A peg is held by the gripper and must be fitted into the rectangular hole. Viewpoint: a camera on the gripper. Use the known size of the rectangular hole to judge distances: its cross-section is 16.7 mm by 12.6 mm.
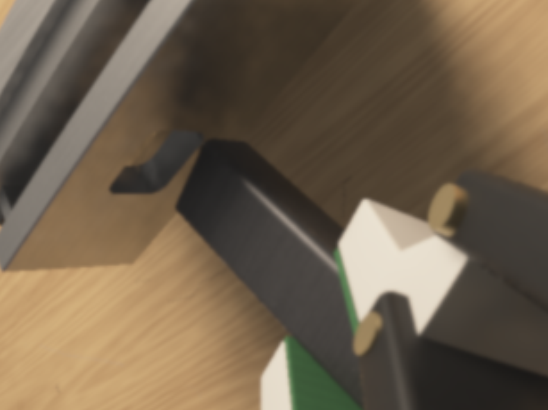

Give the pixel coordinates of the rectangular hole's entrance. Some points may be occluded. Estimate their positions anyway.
(156, 164)
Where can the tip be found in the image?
(209, 174)
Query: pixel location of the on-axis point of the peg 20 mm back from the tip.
(281, 245)
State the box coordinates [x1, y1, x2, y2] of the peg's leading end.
[174, 139, 243, 206]
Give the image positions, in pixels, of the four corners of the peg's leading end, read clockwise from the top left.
(204, 139), (243, 143), (213, 206), (174, 205)
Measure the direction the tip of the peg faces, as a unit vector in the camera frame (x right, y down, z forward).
[-0.56, -0.48, 0.67]
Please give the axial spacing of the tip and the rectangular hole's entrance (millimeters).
5.0
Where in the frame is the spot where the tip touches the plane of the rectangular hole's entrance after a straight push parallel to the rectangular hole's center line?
(196, 151)
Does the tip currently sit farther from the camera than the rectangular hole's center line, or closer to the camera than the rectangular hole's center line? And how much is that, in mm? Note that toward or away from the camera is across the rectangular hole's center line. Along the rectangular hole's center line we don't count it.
2.8 mm farther
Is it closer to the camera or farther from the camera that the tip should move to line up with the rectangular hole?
Closer
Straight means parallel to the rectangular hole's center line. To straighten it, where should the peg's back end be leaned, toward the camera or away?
It should be leaned away from the camera.
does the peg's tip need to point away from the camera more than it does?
no
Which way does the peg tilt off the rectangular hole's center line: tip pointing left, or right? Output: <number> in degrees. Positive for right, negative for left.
-12
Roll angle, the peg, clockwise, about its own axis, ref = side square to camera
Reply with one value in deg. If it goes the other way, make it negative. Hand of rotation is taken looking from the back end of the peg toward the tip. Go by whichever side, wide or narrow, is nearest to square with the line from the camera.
-30
